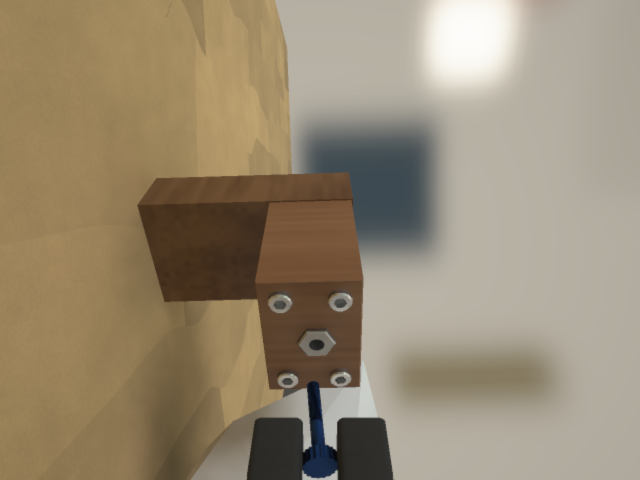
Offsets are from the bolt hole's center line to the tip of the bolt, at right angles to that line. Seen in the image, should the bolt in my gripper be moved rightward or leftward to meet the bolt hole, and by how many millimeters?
Rightward, 1 mm

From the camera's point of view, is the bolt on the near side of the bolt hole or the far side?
The far side.

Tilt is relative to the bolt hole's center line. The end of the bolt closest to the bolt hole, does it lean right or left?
It leans left.

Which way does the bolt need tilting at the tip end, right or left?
Right

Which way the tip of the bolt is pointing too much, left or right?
It points too much to the left.
